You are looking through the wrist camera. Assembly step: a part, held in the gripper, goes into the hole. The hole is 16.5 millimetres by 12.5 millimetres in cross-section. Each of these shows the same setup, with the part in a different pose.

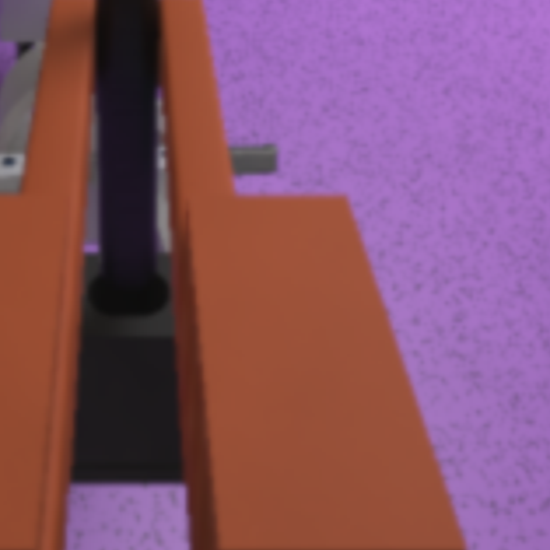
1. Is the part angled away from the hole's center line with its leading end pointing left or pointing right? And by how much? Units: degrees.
right, 0.1°
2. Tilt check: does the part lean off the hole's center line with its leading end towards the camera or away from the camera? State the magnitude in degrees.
away, 0.1°
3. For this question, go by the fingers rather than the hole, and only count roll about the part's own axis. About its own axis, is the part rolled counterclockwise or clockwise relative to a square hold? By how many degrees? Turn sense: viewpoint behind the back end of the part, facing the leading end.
0.0°

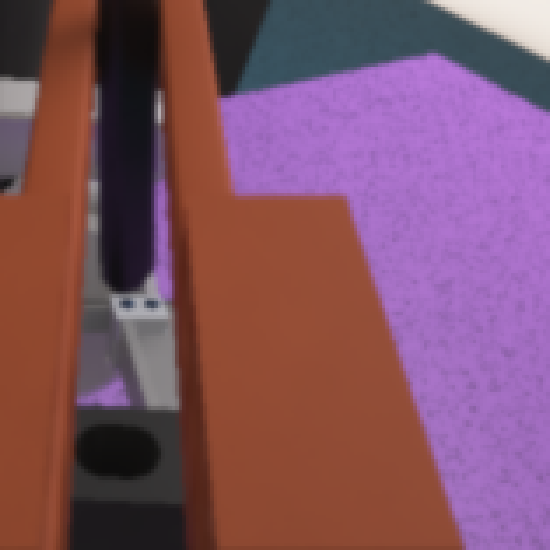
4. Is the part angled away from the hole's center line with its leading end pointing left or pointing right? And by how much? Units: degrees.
right, 3.3°
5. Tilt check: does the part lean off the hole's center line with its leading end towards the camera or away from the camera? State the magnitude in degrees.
away, 9.3°
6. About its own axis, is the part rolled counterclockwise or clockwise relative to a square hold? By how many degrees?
counterclockwise, 27.9°

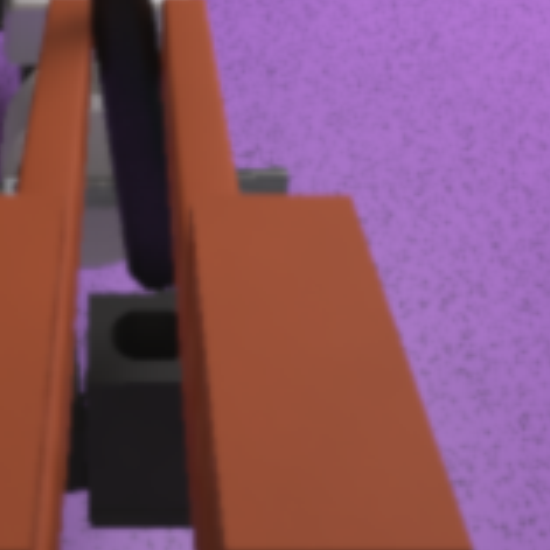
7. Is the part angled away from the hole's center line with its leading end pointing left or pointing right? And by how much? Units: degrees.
right, 6.4°
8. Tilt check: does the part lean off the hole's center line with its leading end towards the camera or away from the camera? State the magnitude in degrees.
away, 0.6°
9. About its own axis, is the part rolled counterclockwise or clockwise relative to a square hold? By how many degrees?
0.0°

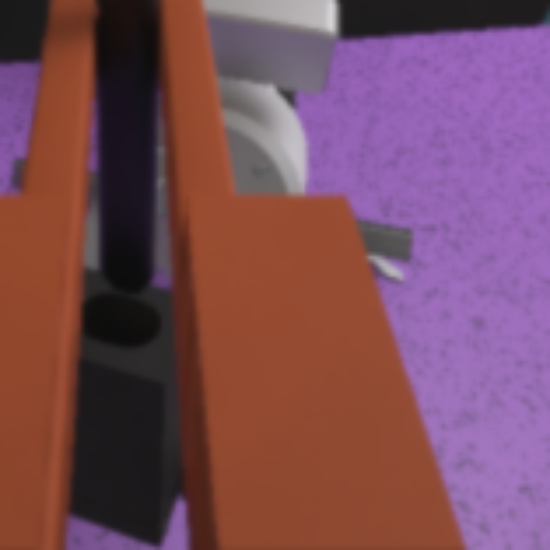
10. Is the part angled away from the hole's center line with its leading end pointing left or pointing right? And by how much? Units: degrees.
right, 0.3°
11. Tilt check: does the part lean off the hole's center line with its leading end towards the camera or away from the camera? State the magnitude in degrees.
away, 3.1°
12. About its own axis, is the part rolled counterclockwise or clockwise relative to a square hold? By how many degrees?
clockwise, 19.4°

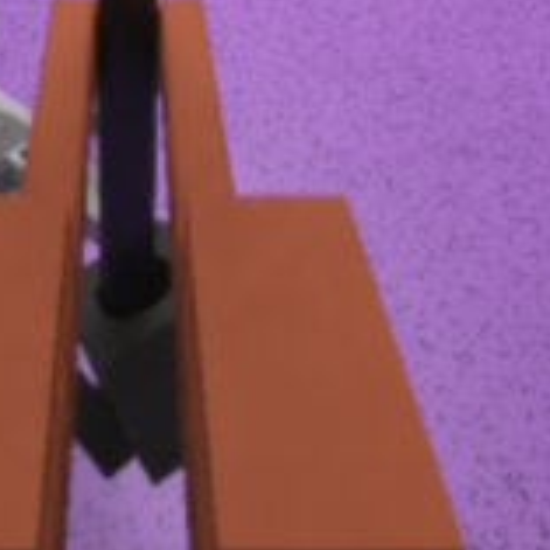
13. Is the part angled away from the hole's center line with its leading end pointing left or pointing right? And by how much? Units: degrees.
left, 14.5°
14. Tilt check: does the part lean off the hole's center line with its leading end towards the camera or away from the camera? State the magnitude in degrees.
towards, 2.9°
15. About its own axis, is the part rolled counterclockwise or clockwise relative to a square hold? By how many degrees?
counterclockwise, 22.2°

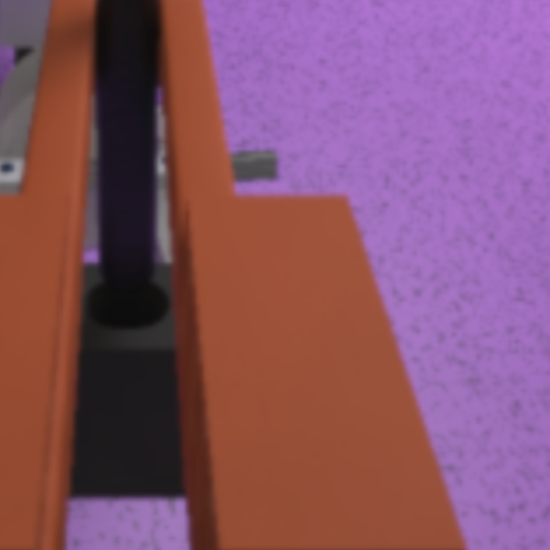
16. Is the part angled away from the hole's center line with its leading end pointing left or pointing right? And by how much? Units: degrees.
0.0°
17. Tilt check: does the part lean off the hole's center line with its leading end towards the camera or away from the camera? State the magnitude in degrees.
0.0°
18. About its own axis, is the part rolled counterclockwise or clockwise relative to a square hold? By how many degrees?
0.0°

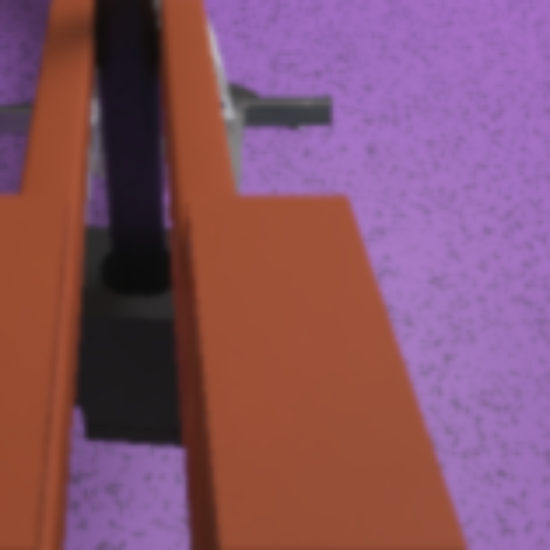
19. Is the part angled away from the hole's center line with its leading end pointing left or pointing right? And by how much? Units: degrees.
left, 0.6°
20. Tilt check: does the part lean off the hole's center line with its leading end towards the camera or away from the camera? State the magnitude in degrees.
0.0°
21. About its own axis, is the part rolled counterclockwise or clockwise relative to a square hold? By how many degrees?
clockwise, 6.0°

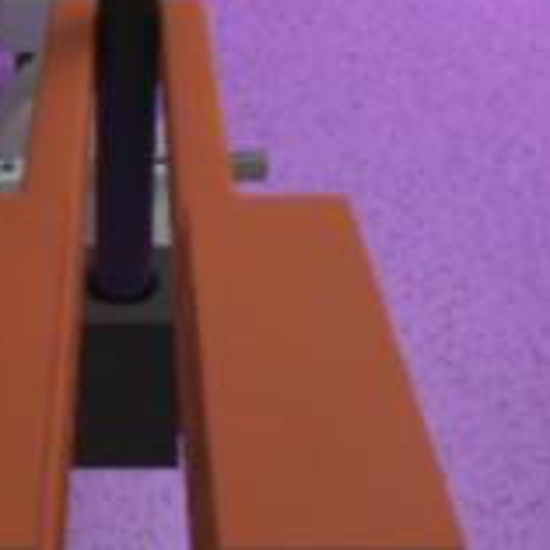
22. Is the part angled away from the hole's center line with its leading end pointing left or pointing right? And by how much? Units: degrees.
left, 1.0°
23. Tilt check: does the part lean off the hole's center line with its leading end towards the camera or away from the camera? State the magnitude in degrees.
away, 0.2°
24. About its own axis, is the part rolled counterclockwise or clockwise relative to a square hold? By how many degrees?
counterclockwise, 0.9°
